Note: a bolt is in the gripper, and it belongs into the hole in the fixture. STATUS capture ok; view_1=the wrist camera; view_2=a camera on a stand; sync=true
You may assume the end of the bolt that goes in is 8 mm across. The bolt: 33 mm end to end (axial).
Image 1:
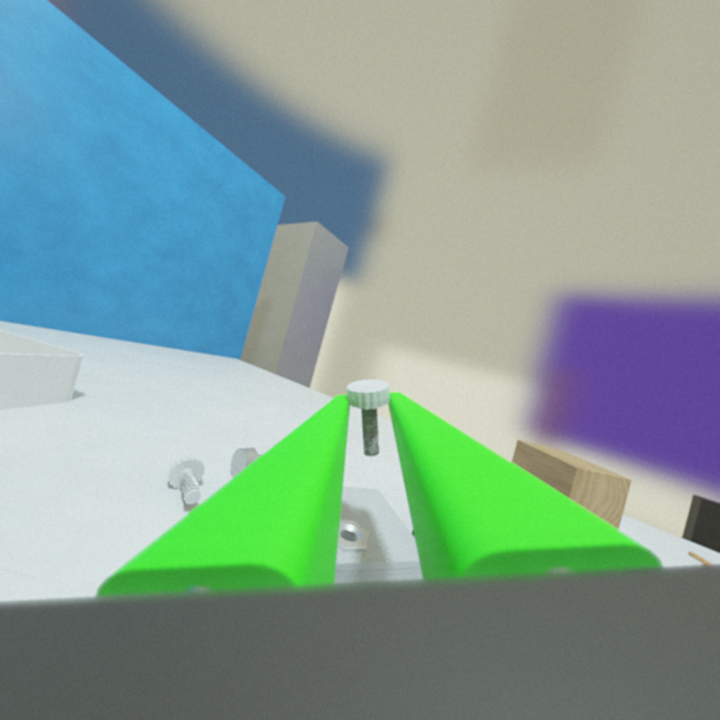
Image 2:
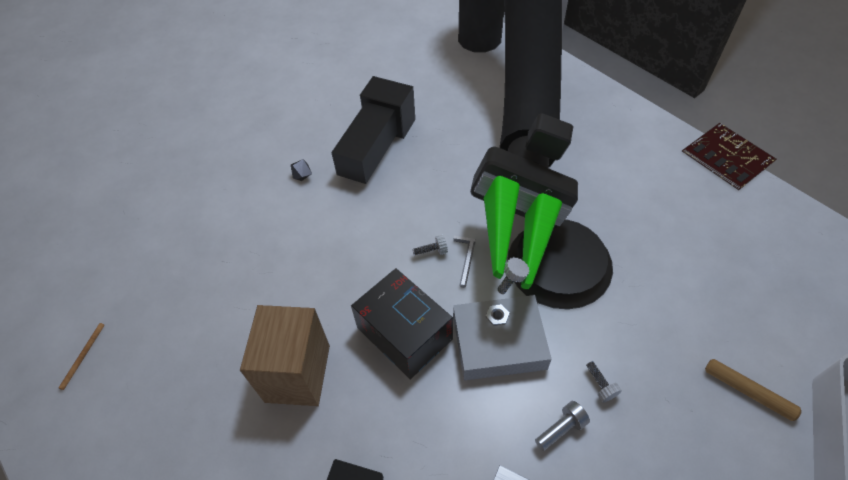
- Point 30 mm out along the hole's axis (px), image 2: (500, 297)
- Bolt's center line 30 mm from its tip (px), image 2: (516, 269)
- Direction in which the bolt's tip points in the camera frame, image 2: [-0.32, 0.63, 0.71]
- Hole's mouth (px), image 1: (349, 532)
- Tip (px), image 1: (371, 453)
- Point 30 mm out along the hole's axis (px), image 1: (366, 471)
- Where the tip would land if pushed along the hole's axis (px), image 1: (349, 534)
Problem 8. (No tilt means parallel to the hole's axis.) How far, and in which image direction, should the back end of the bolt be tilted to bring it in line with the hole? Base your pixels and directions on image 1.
17° to the right
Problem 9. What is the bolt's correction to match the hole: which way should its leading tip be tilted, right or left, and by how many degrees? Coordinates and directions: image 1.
Left, 17 degrees
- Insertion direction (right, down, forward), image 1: [-0.26, 0.96, -0.01]
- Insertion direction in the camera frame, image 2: [0.03, 0.57, 0.82]
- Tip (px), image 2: (501, 290)
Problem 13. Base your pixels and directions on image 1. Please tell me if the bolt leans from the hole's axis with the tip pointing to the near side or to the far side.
Far side
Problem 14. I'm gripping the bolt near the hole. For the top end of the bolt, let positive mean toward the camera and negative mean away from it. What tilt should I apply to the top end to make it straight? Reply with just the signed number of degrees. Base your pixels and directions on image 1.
-14
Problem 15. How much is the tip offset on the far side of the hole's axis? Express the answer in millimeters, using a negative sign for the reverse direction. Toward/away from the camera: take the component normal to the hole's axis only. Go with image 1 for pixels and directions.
-1
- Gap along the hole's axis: 40 mm
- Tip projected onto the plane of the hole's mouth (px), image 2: (498, 312)
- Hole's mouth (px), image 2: (497, 314)
